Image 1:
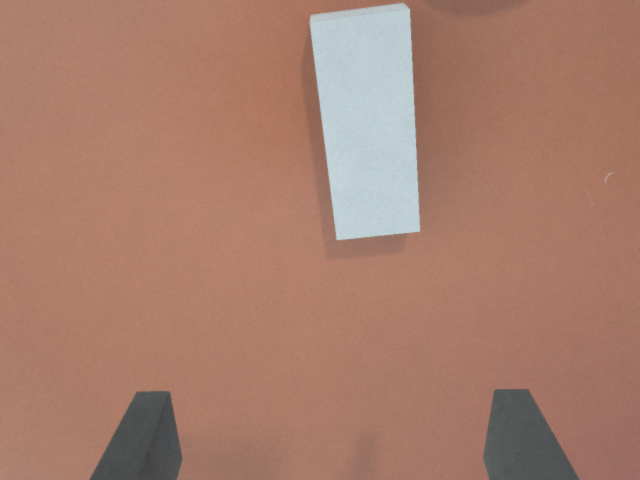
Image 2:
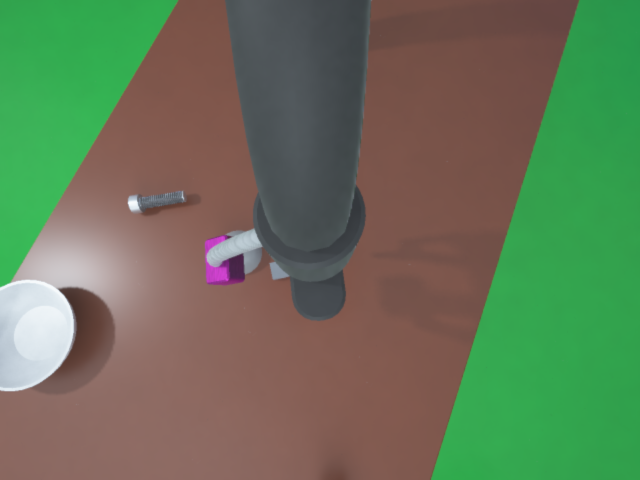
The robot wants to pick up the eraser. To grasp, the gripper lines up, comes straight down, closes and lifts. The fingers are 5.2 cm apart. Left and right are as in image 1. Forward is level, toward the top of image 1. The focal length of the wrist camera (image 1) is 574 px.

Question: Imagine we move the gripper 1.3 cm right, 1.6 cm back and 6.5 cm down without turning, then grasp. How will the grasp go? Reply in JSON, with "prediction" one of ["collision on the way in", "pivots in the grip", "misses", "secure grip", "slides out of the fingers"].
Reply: {"prediction": "misses"}

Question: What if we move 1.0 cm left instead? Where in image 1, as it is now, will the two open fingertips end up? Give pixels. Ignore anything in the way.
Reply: (118, 426) and (428, 425)

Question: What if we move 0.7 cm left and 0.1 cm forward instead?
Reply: (136, 421) and (449, 419)
